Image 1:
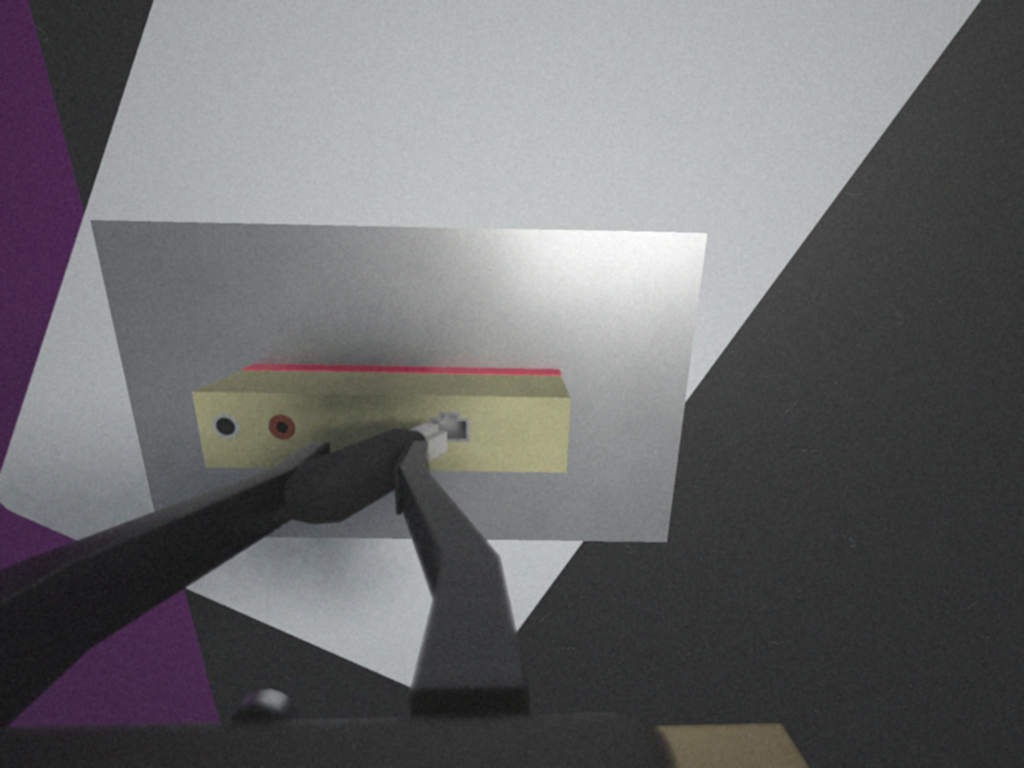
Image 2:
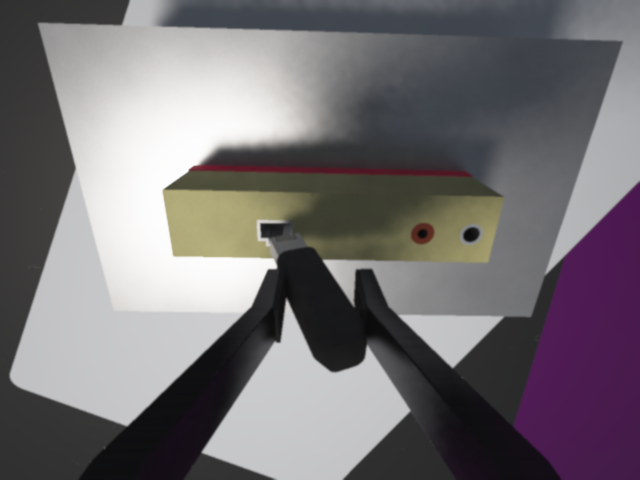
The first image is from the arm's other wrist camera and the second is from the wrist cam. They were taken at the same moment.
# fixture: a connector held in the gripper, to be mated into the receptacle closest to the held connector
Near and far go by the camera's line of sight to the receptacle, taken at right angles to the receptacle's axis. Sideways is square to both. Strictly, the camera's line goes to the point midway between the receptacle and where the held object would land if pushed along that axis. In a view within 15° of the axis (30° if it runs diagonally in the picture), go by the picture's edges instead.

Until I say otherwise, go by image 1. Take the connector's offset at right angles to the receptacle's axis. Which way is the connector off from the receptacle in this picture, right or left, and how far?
Left, 4.6 mm
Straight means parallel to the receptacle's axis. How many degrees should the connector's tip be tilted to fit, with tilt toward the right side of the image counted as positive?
-22.0°
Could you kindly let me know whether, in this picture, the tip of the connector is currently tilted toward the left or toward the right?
The tip is tilted toward the right.
